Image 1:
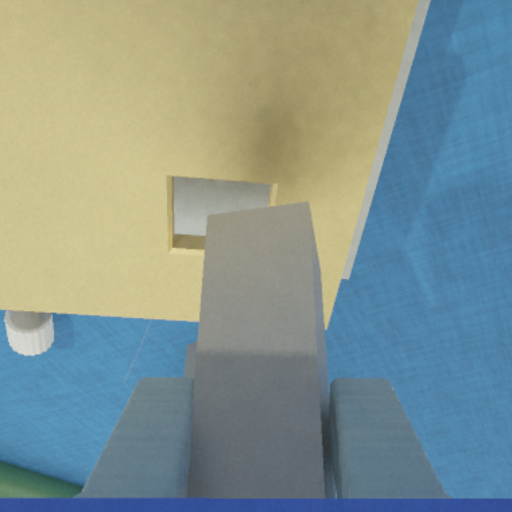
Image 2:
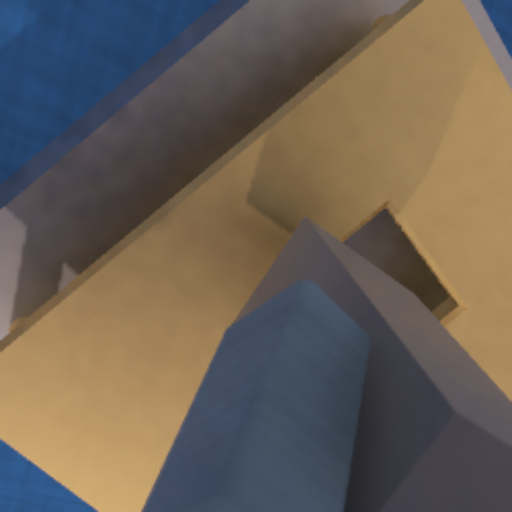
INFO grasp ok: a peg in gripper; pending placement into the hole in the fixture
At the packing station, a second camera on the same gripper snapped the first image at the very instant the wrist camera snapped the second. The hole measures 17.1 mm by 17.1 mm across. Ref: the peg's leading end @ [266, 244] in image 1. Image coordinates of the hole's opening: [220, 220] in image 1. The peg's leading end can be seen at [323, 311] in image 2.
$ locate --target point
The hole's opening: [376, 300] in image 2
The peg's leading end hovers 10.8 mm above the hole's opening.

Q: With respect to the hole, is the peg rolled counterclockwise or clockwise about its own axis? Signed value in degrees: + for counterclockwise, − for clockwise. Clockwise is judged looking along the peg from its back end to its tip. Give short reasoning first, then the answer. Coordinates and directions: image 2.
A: Across its tip, its midline runs from [285, 365] to [362, 256]
Matched to the hole, that would run from [271, 354] to [375, 269]
So it's rolled about 16° counterclockwise
Answer: 16
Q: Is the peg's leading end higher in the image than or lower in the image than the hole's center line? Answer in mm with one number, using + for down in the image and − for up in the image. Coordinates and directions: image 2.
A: -3.5
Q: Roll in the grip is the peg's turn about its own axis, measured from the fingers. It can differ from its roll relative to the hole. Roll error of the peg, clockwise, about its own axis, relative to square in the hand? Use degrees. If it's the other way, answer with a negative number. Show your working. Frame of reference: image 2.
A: Across its tip, its midline runs from [285, 365] to [362, 256]
Square in the fingers, that would run from [275, 358] to [371, 264]
So it's rolled about 11° counterclockwise
Answer: -11
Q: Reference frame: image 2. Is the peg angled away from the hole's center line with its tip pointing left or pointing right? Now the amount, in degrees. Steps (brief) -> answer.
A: Tip at [323, 311]
30 mm back along its center line: [392, 422]
If it were straight, that would be at [392, 422]
The difference has a component of 0.0 px right
At about 10.74 px/mm, that's 0.0 / 10.74 = 0.0 mm
Its back end leans asin(0.0 / 30) = 0° that way
Answer: 0 degrees
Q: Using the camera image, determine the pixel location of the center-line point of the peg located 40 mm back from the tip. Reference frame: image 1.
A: [266, 470]
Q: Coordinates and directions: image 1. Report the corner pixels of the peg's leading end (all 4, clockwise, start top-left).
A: [207, 215], [308, 201], [320, 271], [230, 282]
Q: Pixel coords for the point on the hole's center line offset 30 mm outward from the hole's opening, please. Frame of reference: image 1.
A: [211, 358]
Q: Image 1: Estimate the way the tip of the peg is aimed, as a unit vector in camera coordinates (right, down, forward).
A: [0.00, -0.80, 0.60]
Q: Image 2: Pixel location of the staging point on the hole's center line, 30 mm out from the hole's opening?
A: [449, 393]
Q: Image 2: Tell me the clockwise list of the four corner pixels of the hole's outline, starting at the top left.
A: [284, 293], [388, 207], [460, 307], [365, 384]
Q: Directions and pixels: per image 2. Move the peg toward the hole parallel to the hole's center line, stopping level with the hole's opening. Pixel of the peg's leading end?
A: [305, 283]
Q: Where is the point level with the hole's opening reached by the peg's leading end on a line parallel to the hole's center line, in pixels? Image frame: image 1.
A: [266, 199]
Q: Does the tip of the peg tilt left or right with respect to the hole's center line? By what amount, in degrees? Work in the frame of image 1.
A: 0 degrees
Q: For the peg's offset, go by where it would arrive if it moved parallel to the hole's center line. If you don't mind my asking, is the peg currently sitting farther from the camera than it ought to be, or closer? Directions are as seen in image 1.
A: closer
